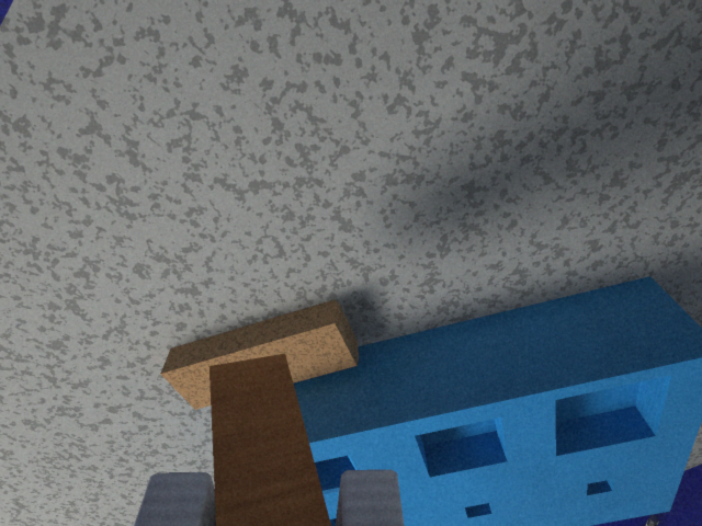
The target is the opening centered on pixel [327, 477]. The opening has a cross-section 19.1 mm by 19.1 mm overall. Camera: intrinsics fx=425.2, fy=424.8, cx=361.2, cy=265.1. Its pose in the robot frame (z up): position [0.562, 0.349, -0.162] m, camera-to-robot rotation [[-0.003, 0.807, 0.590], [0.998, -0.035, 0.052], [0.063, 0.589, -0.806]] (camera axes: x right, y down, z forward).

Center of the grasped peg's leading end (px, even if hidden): x=249, y=383
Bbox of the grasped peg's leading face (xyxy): [214, 354, 281, 411]
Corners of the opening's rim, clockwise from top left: x=290, y=469, x=347, y=457, x=363, y=485, x=310, y=495
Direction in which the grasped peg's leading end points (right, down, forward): [-0.32, -0.48, 0.81]
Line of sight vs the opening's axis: 63°
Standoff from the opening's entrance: 3.9 mm
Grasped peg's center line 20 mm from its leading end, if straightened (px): x=235, y=460
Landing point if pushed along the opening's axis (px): x=252, y=370
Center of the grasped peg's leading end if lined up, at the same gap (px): x=327, y=489
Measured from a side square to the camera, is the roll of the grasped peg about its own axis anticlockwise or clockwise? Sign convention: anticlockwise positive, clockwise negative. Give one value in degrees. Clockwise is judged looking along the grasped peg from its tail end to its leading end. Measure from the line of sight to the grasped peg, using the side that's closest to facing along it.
-3
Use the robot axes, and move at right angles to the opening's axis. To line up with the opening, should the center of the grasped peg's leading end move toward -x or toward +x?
+x
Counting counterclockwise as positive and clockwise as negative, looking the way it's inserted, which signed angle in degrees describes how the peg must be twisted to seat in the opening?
21°
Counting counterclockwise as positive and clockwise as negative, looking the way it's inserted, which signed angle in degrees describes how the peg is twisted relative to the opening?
-21°
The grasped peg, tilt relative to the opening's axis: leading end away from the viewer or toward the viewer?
Away
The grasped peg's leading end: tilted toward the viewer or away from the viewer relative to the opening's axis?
Away
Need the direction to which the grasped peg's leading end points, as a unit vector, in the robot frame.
[0.09, -0.26, -0.96]
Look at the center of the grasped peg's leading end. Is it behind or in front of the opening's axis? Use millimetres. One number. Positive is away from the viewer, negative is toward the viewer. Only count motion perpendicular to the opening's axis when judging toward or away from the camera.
-52.5
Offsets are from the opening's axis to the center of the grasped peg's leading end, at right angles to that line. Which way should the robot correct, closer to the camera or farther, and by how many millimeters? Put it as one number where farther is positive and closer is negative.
+52.5 mm
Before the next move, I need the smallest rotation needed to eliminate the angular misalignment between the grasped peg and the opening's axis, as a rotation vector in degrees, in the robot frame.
[15, 5, 0]
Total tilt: 16°
